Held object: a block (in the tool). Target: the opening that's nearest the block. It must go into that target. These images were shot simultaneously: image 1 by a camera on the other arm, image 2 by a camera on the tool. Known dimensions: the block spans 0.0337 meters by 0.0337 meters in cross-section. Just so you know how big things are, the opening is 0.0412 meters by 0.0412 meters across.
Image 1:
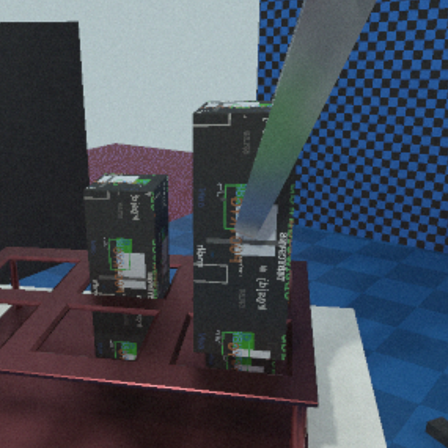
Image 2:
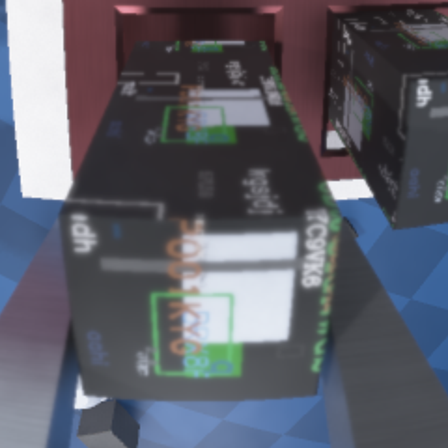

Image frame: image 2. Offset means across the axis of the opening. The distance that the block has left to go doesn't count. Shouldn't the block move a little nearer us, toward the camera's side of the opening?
Yes
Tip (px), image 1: (241, 335)
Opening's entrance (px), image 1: (234, 341)
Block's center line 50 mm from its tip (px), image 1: (244, 215)
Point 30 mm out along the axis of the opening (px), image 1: (235, 272)
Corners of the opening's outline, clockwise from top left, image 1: (191, 314), (287, 321), (286, 373), (174, 362)
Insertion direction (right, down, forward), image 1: [0.04, 0.93, 0.35]
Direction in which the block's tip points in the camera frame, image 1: [0.04, 0.93, 0.35]
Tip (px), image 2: (200, 100)
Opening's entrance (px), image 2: (199, 87)
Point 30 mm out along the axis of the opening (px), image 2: (198, 129)
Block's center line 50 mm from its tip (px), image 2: (200, 187)
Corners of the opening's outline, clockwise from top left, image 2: (122, 14), (275, 14), (271, 153), (126, 153)
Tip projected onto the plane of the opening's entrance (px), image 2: (200, 97)
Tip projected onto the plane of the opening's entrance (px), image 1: (241, 341)
